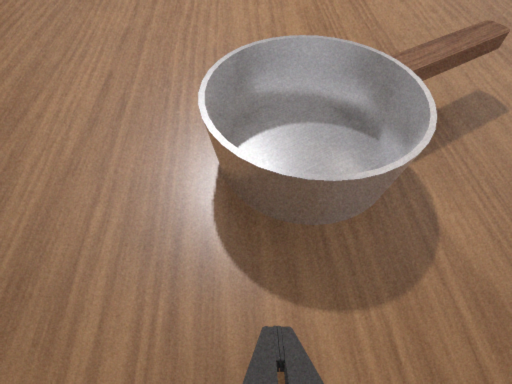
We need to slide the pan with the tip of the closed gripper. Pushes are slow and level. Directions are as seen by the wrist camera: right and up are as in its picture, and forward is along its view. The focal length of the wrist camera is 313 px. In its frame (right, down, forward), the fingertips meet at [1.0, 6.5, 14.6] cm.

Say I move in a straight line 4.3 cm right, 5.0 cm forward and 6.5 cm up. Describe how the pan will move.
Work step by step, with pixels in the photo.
The push goes from [276, 331] to [340, 191].
In the photo, it goes mostly up.
The center of mass is at [316, 129]. Projected to the push's height, it's at [315, 136].
The push's line passes right of the center of mass.
Pushing up, right of the center of mass, turns it counterclockwise.
Answer: It slides, and turns counterclockwise by about 5° (seen from above).
